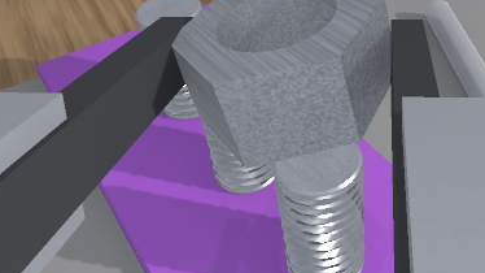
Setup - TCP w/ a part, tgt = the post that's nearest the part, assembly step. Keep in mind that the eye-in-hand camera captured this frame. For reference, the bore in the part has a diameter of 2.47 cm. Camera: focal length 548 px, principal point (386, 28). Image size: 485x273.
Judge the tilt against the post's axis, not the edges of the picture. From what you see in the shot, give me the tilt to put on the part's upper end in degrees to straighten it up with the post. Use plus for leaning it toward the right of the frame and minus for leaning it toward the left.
9°
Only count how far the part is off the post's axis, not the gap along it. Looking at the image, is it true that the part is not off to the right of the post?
Yes
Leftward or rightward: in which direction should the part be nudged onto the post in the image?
Rightward
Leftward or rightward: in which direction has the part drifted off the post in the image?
Leftward
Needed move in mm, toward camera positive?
-7.4 mm
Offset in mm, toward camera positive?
7.4 mm
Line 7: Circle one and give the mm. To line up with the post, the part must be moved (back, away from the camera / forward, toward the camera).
Back, away from the camera, 7.4 mm
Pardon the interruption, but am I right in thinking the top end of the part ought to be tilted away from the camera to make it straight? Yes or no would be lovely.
No
